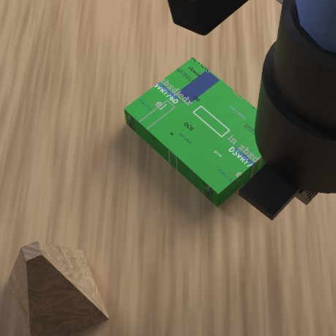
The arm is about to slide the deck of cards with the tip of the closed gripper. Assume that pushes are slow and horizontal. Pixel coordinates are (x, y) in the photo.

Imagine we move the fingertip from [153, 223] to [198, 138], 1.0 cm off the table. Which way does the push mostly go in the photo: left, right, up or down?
up

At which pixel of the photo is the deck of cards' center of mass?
[204, 128]

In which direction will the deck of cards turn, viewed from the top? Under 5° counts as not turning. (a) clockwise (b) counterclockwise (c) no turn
c
